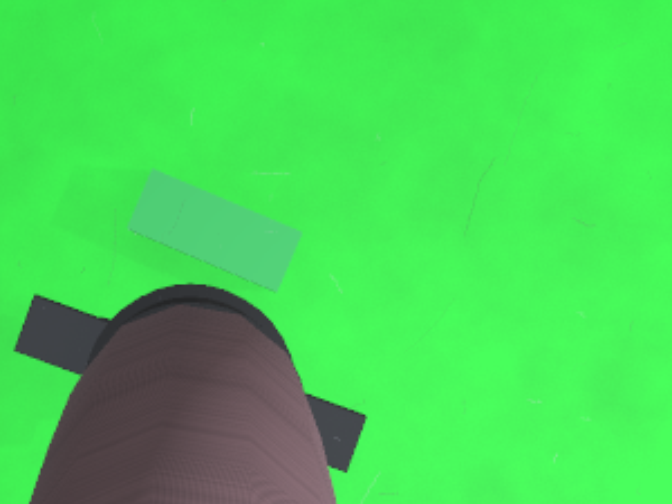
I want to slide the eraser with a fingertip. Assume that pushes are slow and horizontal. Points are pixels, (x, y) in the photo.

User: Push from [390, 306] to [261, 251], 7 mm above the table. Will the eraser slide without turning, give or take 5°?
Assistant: Yes
